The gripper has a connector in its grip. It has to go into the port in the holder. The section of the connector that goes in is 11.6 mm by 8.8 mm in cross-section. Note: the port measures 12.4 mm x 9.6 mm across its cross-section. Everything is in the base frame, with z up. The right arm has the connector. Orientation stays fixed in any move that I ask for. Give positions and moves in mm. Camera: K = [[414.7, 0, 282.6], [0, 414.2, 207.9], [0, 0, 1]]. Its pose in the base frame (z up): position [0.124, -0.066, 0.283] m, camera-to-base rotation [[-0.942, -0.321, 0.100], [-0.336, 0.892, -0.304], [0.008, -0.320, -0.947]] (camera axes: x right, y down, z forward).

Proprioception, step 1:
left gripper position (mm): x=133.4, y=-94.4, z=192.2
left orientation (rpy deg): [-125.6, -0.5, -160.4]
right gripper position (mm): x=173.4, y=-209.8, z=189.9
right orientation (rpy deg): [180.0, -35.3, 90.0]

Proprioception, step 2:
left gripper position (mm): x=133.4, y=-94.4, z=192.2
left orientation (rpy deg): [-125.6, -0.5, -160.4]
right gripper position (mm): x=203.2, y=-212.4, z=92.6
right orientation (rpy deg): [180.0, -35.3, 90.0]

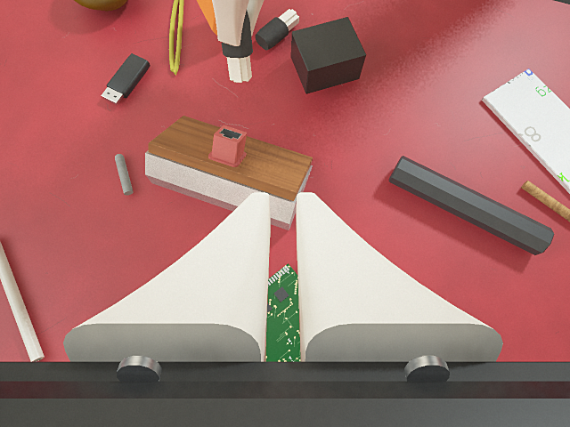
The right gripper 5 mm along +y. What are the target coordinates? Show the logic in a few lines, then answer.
Now at x=203.2, y=-212.4, z=92.6
Move by x=0.0, y=5.0, z=0.0
x: 203.2 + 0.0 = 203.2
y: -212.4 + 5.0 = -207.4
z: 92.6 + 0.0 = 92.6
Final answer: x=203.2, y=-207.4, z=92.6

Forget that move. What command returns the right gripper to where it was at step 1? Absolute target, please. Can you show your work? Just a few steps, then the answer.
Now at x=203.2, y=-212.4, z=92.6
Move by x=-29.8, y=2.6, z=97.3
x: 203.2 - 29.8 = 173.4
y: -212.4 + 2.6 = -209.8
z: 92.6 + 97.3 = 189.9
Final answer: x=173.4, y=-209.8, z=189.9
